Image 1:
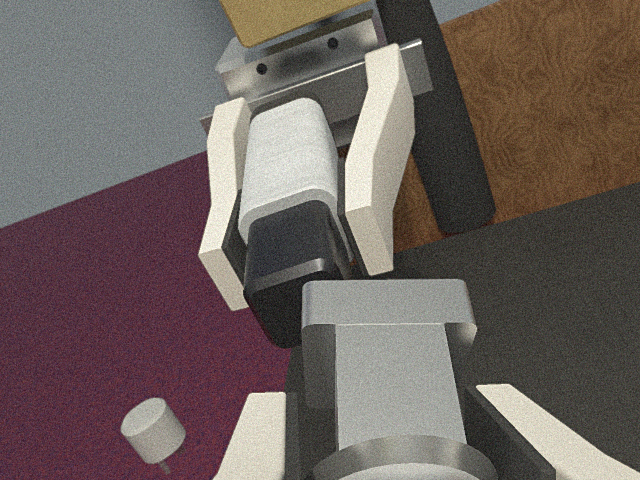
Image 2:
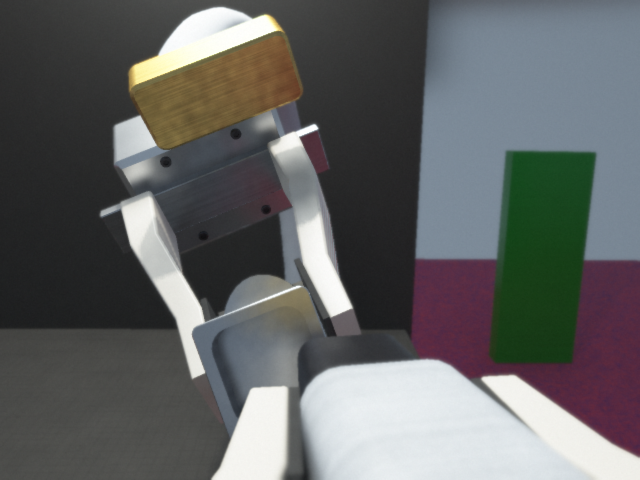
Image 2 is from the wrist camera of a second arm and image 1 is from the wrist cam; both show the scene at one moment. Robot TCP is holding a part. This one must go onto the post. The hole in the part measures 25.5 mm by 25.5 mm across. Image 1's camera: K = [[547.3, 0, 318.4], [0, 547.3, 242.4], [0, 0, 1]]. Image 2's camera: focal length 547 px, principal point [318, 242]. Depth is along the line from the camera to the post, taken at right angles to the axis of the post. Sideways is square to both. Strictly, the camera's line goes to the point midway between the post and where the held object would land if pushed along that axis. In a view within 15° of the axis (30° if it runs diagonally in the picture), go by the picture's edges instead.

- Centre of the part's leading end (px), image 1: [379, 327]
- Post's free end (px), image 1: [302, 311]
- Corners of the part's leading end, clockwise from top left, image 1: [301, 279], [468, 277], [443, 365], [307, 367]
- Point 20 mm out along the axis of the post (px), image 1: [306, 373]
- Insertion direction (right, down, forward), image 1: [-0.06, -0.56, 0.83]
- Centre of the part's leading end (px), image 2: [269, 364]
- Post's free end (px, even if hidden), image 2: [349, 383]
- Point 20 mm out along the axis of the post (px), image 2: [334, 358]
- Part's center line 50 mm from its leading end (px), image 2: [280, 345]
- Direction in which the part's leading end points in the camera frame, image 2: [0.01, -0.09, -1.00]
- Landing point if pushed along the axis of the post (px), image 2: [273, 384]
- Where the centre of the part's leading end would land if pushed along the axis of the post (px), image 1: [370, 285]
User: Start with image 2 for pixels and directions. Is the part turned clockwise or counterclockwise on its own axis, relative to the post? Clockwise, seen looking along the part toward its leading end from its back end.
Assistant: Clockwise
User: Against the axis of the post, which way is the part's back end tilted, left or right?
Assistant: Right
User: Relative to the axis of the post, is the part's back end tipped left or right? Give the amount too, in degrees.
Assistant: Right, 4 degrees
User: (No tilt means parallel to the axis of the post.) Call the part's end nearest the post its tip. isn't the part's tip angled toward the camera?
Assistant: yes
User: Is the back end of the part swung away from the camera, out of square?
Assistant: Yes
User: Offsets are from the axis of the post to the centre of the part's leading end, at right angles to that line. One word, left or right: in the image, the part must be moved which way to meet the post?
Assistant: right
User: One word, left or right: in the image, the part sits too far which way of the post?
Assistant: left
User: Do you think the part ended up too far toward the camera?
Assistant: Yes
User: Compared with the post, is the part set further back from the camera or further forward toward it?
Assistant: Further forward
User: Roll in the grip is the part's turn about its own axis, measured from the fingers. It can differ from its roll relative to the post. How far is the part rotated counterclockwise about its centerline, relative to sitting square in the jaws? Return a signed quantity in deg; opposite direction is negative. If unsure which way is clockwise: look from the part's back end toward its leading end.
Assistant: 2
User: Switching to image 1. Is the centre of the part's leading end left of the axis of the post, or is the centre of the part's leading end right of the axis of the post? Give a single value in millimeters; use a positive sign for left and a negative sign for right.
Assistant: -17.0
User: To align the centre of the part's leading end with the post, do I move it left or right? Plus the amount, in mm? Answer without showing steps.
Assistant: Left, 17.0 mm
